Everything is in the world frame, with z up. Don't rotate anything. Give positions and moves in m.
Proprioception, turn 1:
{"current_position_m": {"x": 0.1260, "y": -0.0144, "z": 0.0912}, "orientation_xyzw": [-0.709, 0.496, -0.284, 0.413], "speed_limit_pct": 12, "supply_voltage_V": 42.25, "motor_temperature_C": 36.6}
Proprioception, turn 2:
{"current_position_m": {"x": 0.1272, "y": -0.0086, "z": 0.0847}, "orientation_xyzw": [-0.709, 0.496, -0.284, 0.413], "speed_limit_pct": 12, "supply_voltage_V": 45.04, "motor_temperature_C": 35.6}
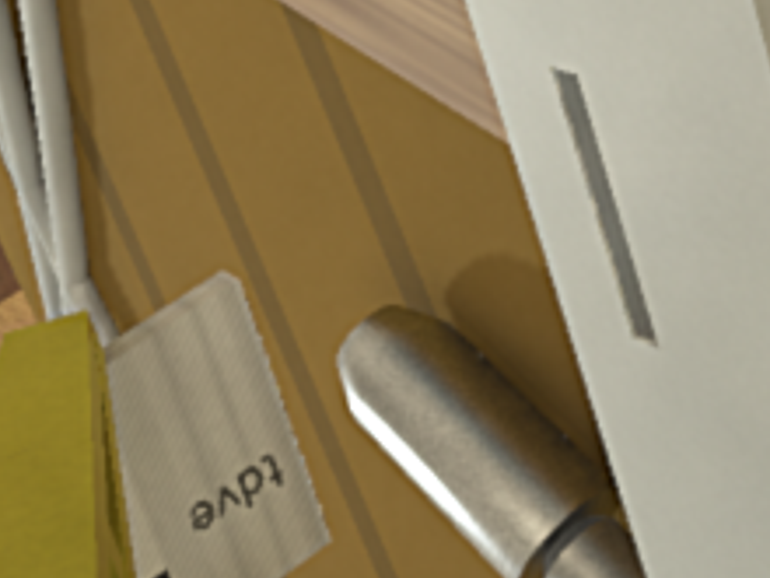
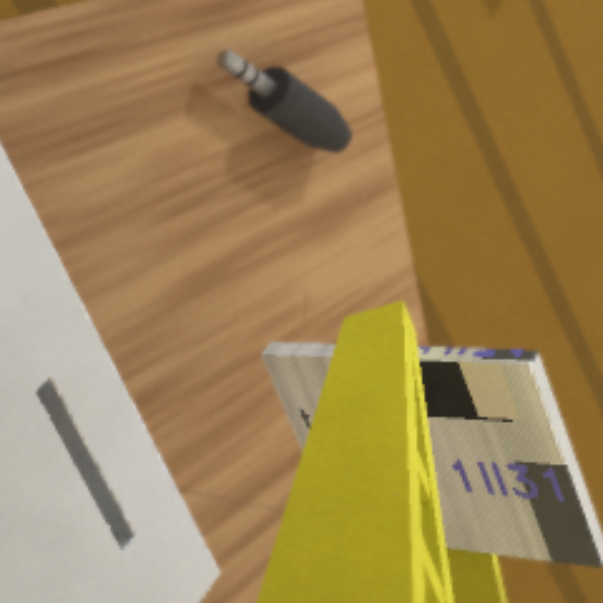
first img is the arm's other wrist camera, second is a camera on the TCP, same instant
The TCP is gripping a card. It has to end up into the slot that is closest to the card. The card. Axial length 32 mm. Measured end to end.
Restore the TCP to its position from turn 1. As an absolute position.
{"x": 0.1260, "y": -0.0144, "z": 0.0912}
